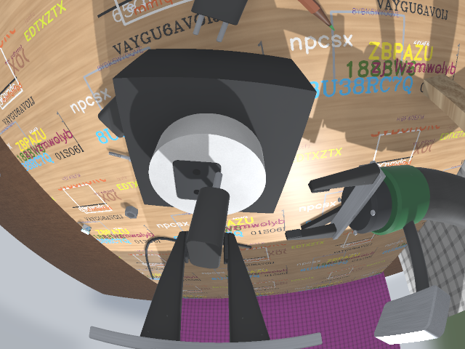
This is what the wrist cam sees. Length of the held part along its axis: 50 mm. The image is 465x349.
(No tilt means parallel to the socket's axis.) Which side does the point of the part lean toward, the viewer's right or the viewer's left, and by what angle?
The viewer's right, 6°
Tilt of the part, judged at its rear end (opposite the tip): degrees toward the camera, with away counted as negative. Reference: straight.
-2°
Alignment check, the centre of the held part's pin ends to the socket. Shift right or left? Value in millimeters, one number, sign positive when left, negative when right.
+13.8
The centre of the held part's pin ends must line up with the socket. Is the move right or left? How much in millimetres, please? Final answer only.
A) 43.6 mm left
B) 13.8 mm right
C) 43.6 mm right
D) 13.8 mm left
D
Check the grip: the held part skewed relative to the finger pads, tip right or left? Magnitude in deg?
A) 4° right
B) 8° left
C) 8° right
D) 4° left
C
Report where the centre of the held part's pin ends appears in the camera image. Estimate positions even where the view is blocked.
(218, 184)
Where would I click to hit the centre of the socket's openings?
(197, 182)
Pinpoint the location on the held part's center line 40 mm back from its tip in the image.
(207, 240)
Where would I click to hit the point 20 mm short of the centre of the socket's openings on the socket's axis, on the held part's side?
(193, 207)
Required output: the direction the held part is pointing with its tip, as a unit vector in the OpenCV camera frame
[0.11, -0.72, 0.69]
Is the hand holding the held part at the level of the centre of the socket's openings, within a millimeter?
yes
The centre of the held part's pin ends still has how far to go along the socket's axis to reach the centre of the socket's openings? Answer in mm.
0.6 mm
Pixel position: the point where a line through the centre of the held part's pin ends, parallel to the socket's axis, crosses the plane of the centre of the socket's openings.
(218, 183)
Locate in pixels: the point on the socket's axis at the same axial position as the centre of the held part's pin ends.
(196, 183)
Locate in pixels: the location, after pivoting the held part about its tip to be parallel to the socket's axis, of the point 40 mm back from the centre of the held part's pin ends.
(215, 240)
